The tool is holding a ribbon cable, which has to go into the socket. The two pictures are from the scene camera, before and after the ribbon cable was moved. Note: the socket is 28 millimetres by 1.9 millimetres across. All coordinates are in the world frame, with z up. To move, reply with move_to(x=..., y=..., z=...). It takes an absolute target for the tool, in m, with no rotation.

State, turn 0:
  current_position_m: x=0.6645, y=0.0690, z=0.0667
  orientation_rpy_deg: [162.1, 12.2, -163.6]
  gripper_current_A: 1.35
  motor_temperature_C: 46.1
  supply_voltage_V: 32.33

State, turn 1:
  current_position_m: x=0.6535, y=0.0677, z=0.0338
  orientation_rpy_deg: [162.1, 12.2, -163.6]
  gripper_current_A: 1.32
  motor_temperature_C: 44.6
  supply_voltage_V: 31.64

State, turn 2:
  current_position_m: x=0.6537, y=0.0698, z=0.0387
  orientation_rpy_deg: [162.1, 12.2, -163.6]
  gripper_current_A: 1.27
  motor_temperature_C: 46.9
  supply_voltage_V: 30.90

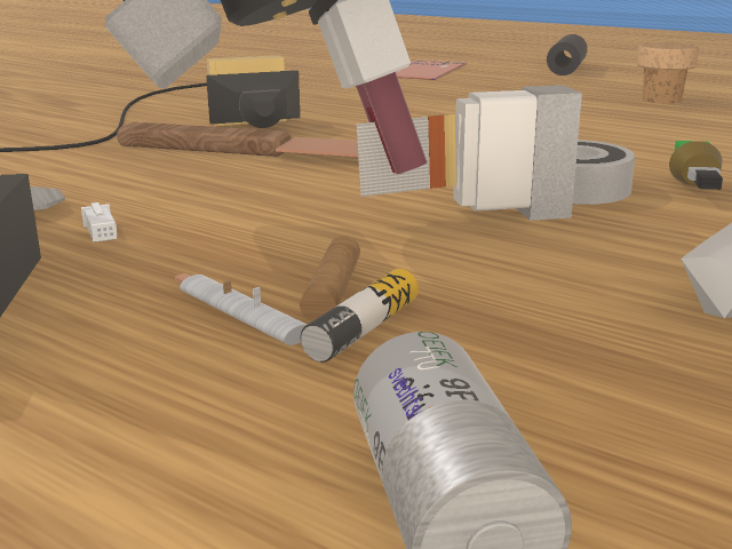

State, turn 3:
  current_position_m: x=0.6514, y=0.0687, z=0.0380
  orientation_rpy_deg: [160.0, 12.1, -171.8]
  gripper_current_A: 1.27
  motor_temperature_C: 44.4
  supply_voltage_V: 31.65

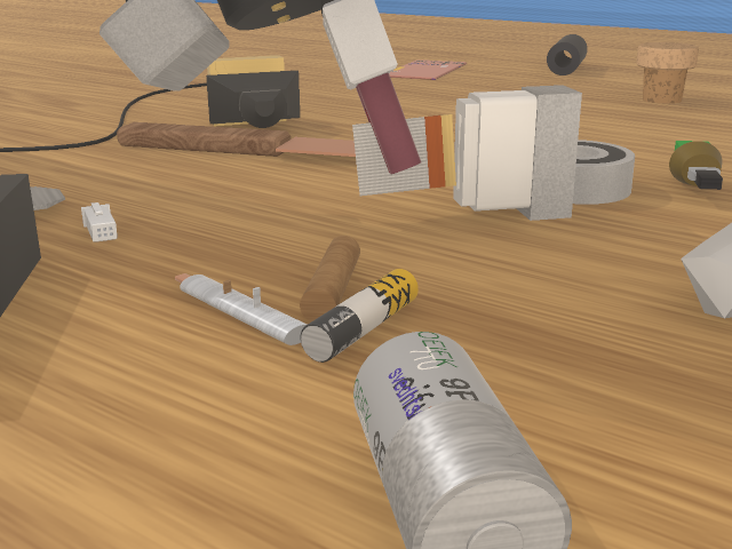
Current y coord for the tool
0.0687
